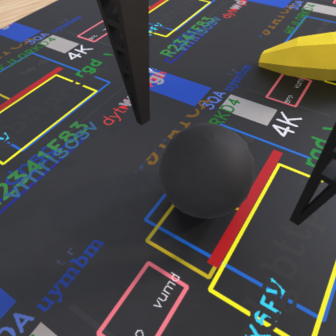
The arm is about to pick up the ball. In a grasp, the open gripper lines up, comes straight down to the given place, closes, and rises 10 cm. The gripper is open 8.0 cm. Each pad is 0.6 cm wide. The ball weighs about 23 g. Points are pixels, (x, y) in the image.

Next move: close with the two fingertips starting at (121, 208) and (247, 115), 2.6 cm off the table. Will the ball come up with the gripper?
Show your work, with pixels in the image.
Way in: clear.
The fingers overlap it by 1.6 cm from their tips.
Width at the pads: 3.8 cm
Once gripped, the pads press on it about 20° from head-on.
Weight: about 23 g
Center of mass: (205, 170), 0.7 cm horizontally from the middle of where it's gripped
The pads can hold that.
Answer: Yes
